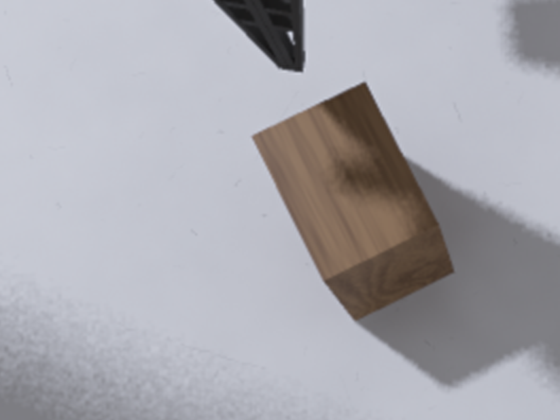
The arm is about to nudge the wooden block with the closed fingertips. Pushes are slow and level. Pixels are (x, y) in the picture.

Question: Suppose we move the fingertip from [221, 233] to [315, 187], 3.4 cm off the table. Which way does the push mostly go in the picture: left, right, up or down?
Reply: right

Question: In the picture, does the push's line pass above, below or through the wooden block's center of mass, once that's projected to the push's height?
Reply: Above it

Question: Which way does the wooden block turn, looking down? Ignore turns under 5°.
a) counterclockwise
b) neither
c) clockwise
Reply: c
